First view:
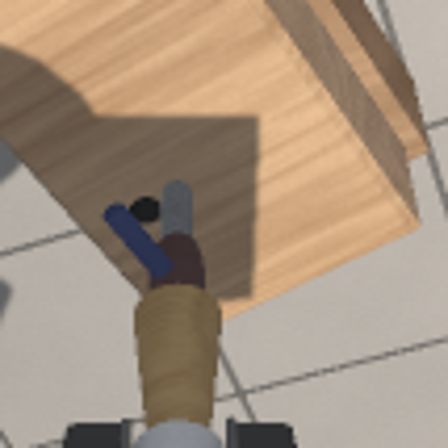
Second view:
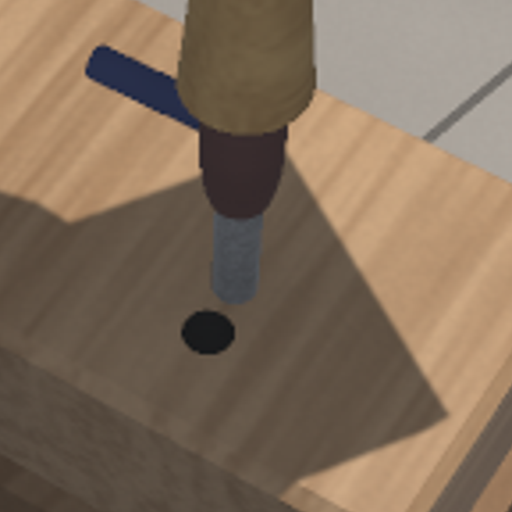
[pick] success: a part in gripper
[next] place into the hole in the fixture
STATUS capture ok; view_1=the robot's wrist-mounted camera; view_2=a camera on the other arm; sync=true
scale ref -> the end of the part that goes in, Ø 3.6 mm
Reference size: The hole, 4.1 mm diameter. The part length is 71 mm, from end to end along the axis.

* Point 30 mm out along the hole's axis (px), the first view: [142, 391]
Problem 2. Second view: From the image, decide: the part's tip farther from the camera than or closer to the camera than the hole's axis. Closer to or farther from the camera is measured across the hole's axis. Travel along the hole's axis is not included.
Farther
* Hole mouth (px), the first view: [146, 210]
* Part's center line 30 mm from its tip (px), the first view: [178, 366]
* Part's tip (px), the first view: [176, 192]
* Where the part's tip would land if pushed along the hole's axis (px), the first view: [176, 191]
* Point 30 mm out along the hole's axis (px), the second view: [224, 62]
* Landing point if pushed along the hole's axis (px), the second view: [234, 288]
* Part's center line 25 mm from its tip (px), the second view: [247, 55]
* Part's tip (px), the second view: [234, 286]
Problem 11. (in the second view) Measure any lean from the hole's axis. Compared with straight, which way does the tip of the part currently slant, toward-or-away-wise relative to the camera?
Toward the camera
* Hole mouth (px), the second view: [208, 332]
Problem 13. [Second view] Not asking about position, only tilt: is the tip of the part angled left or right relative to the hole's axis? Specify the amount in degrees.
Right, 1 deg
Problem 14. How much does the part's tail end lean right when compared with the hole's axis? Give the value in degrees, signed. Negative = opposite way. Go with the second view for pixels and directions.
-1
